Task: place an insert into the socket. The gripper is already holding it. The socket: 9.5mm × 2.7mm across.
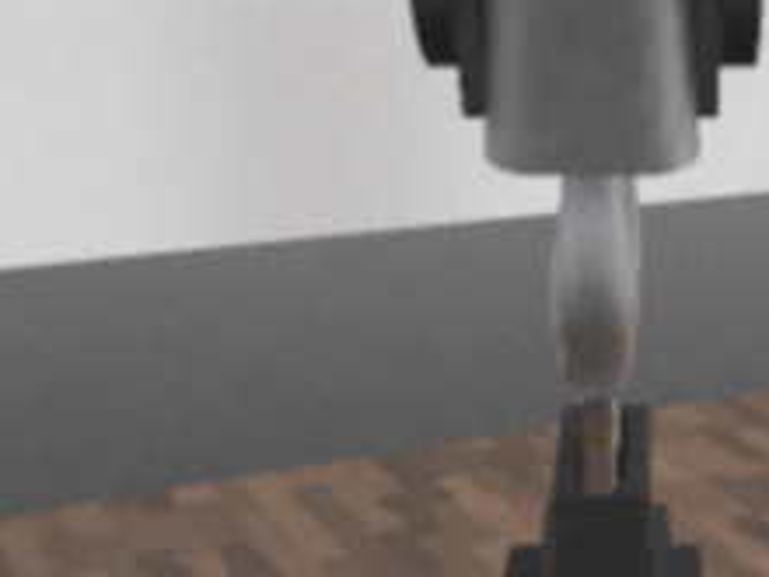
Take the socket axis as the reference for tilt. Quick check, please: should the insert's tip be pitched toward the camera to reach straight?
Yes
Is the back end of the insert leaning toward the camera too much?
Yes
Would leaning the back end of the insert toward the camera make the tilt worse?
Yes
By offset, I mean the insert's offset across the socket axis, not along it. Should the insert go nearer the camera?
No
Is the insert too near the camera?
Yes
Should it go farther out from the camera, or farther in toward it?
Farther out from the camera, 3 mm.
